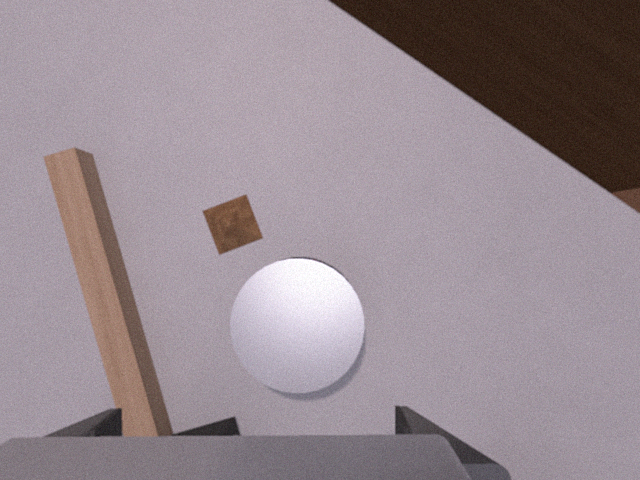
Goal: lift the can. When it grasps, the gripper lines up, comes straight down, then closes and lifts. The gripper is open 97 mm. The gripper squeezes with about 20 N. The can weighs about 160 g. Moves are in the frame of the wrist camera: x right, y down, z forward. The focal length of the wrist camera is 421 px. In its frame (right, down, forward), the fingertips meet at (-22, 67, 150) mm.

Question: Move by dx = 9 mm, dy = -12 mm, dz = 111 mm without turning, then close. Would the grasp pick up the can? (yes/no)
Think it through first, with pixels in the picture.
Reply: Open fingertips: (220, 328) and (377, 327)
Their height above the table: 40 mm
Way in: clear.
Between the pads: nothing. They close 5 mm short of it.
Answer: no
